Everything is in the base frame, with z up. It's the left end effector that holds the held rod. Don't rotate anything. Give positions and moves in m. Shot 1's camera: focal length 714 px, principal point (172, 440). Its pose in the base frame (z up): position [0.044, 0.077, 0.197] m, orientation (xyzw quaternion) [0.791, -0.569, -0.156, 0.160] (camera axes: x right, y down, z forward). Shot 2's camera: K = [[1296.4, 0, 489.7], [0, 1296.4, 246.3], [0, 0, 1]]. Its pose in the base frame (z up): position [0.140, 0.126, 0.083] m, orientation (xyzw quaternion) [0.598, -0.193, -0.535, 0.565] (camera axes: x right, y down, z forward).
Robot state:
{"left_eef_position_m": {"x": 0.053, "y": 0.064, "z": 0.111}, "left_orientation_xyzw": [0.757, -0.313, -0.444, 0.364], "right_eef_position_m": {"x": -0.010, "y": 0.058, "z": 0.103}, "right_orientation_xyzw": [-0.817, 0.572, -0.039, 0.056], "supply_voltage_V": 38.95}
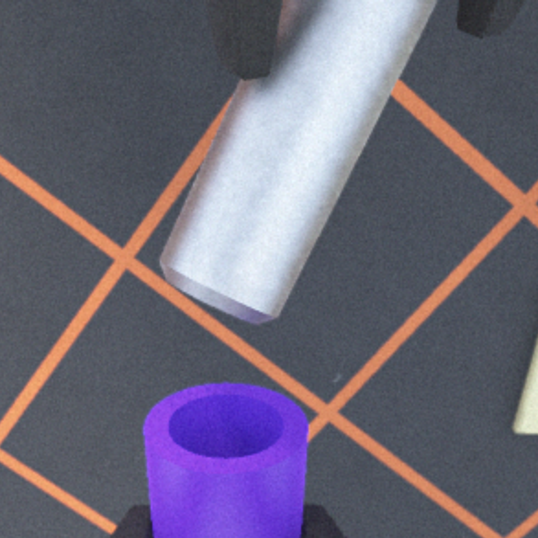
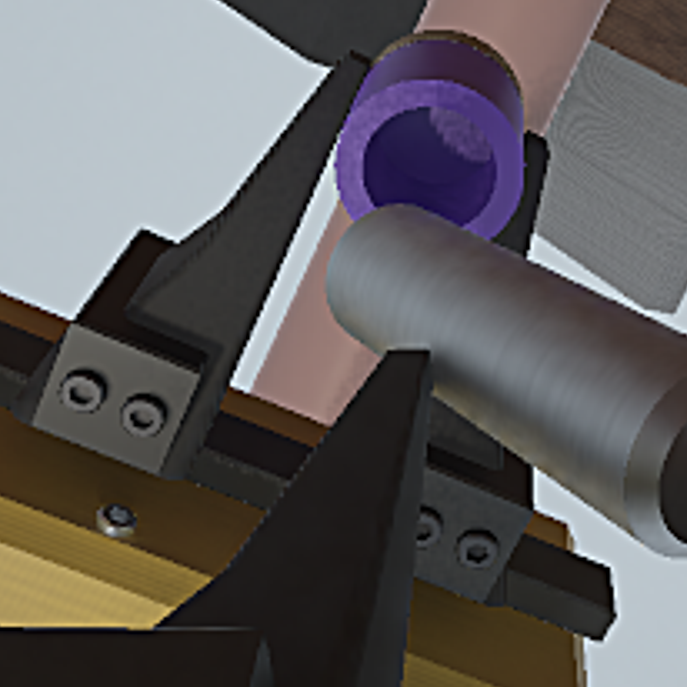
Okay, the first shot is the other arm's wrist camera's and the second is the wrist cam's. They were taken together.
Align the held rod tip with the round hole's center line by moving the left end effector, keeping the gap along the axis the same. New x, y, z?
{"x": 0.054, "y": 0.063, "z": 0.106}
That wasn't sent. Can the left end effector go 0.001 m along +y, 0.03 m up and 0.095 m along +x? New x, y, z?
{"x": 0.148, "y": 0.065, "z": 0.141}
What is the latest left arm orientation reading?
[0.757, -0.313, -0.444, 0.364]
